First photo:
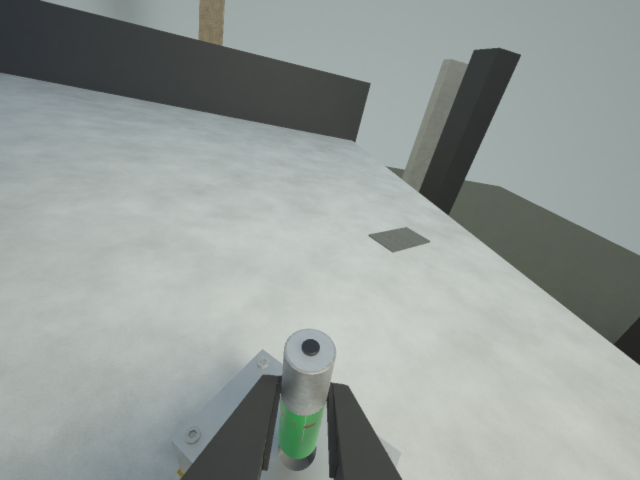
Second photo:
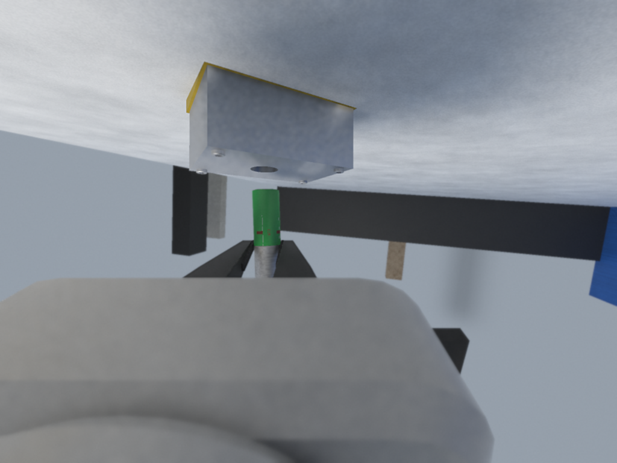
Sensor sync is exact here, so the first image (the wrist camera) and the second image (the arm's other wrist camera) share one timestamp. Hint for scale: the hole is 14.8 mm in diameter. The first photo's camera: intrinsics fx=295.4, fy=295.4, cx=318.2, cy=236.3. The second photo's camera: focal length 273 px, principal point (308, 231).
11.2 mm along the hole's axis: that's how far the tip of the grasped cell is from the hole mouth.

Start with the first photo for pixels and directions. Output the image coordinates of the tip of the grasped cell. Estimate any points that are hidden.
(297, 436)
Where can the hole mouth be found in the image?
(297, 447)
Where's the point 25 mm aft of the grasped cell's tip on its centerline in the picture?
(303, 398)
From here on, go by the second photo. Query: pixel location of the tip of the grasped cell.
(265, 190)
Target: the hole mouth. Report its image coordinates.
(264, 169)
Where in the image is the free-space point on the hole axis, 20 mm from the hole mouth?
(264, 206)
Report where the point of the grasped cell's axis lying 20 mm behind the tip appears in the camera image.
(266, 227)
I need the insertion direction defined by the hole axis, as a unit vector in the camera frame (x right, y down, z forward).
[0.00, -1.00, 0.00]
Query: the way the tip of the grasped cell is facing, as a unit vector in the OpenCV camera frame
[-0.03, -1.00, -0.02]
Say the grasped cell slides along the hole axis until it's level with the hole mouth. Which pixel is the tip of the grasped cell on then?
(265, 169)
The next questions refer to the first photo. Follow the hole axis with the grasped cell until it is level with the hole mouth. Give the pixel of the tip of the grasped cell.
(295, 449)
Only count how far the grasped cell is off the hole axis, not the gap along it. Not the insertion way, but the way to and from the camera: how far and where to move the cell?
0.7 mm farther from the camera
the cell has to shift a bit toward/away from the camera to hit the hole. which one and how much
away, 0.7 mm
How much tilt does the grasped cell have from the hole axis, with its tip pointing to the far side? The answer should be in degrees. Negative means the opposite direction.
-1
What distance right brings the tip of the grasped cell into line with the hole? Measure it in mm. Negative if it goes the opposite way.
0.7
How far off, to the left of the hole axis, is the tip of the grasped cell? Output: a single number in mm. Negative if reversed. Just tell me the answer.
0.7
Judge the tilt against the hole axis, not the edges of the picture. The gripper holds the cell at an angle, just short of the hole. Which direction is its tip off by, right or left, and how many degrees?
Right, 2 degrees
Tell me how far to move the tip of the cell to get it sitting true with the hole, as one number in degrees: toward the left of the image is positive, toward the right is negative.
2°
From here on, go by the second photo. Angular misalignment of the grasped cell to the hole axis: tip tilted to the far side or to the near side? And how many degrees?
1° to the near side
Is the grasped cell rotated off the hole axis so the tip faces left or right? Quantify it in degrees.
2° left
